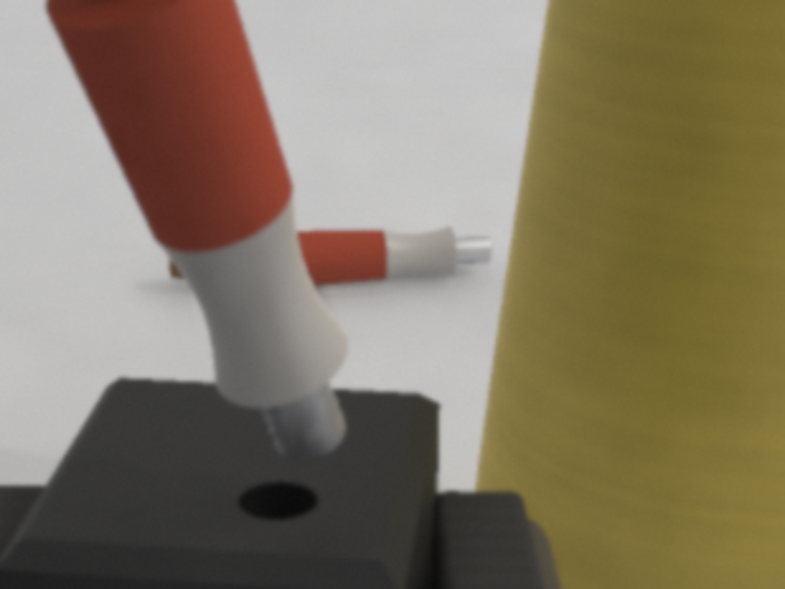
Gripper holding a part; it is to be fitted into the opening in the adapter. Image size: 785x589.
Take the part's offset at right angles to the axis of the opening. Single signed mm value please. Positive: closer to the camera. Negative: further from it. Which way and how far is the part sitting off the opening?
1
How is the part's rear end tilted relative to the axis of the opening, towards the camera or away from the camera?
towards
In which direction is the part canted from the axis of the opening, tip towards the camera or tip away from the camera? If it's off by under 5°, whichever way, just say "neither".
away
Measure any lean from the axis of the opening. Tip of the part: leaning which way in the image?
Right
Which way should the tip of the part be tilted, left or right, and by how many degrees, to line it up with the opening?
Left, 16 degrees
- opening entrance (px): [278, 500]
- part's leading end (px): [311, 436]
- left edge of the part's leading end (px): [276, 444]
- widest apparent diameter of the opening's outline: 80 px
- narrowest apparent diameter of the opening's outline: 39 px
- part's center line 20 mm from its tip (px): [214, 189]
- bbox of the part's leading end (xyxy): [276, 411, 346, 462]
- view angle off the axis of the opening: 61°
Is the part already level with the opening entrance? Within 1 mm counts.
no
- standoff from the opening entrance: 0.005 m
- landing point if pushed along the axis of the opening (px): [312, 505]
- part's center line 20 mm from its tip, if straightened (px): [306, 140]
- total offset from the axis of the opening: 0.002 m
